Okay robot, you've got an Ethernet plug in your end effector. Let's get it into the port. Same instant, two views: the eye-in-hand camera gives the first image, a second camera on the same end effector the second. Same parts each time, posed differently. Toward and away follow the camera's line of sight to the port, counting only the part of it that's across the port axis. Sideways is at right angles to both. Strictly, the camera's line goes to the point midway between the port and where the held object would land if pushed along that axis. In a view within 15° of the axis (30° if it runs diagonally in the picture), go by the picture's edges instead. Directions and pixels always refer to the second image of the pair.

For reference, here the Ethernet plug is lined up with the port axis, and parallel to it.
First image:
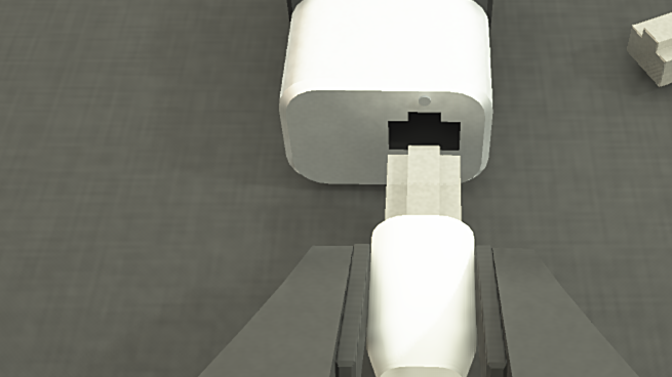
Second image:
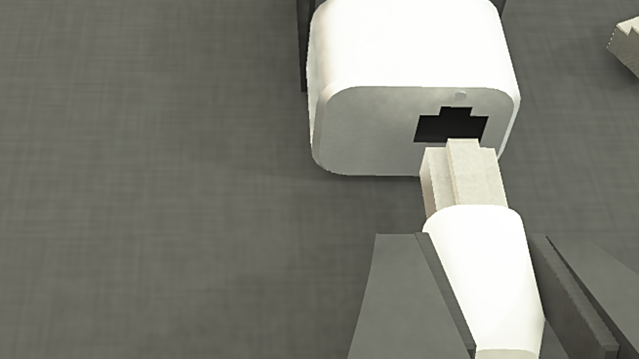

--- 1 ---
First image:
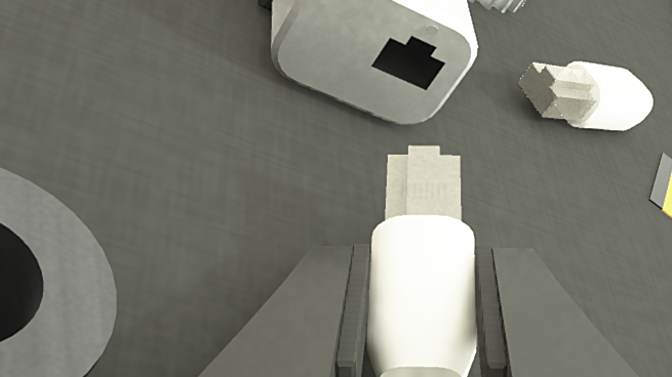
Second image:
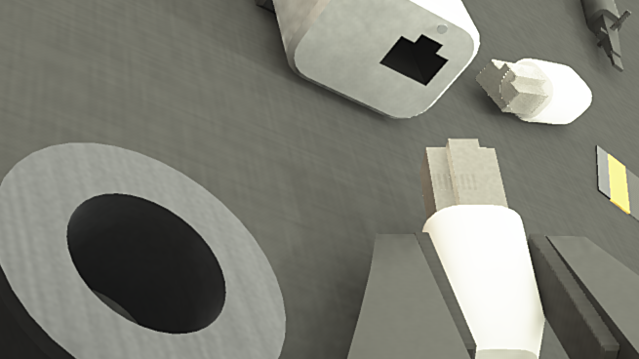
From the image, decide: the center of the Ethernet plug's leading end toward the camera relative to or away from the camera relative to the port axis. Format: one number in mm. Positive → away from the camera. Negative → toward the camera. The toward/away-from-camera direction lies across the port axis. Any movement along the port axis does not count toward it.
0
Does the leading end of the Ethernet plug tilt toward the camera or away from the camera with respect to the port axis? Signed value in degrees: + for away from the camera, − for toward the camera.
-5

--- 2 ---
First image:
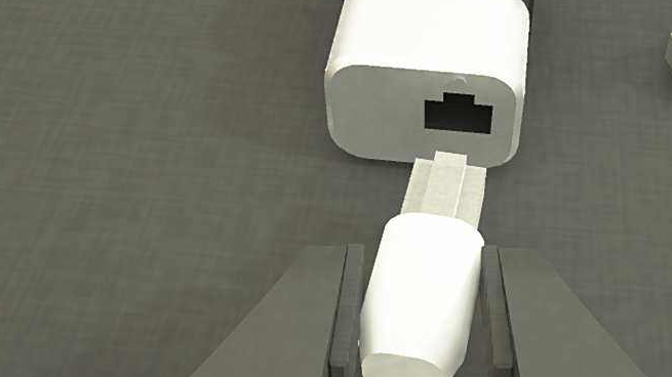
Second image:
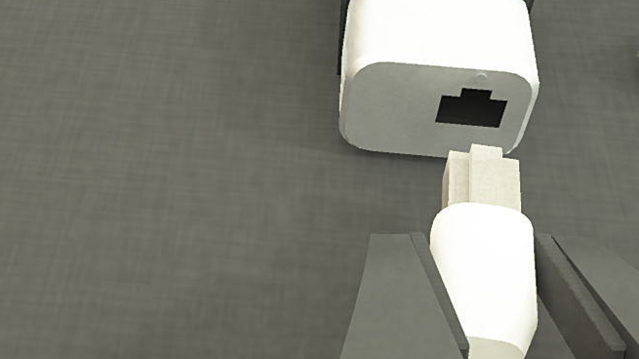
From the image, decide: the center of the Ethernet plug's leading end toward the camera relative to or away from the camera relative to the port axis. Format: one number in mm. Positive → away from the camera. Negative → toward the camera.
-2
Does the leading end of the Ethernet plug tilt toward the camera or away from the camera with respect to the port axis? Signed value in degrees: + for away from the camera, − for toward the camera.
4
